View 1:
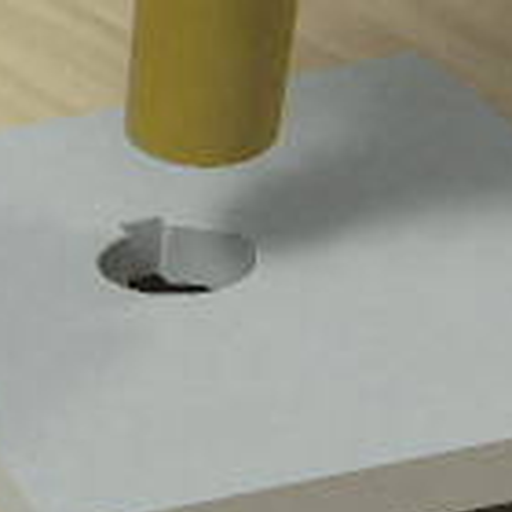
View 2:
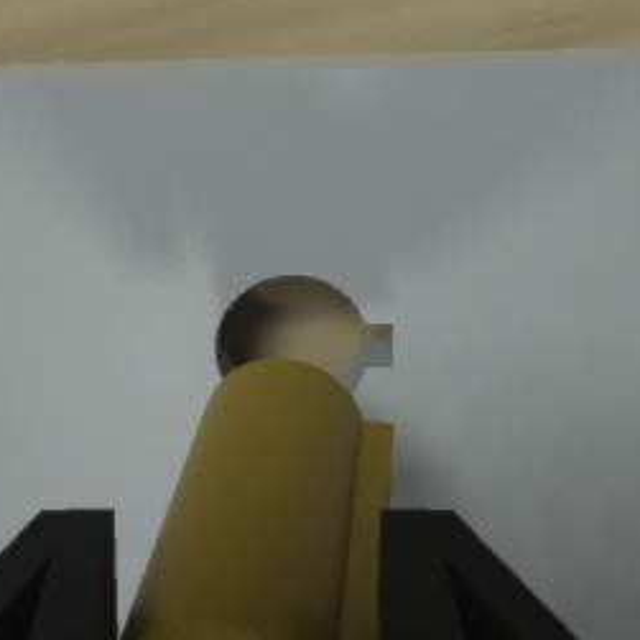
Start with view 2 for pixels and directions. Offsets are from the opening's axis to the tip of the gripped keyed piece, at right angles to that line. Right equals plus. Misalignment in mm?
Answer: -1.3 mm
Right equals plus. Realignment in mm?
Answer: 1.3 mm
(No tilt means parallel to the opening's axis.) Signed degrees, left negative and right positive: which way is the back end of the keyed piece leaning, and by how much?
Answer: -9°
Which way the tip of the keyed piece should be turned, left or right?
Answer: It should be turned to the left.
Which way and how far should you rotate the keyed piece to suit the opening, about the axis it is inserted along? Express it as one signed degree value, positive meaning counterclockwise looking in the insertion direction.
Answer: +2°
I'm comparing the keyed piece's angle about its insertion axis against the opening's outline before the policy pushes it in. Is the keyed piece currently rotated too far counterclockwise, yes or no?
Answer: No.
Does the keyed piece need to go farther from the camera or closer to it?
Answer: Closer to the camera, by 1.1 mm.
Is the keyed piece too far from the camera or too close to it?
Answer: Too far from the camera, by 1.1 mm.
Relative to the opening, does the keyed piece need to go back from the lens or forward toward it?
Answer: Forward toward the lens, 1.1 mm.
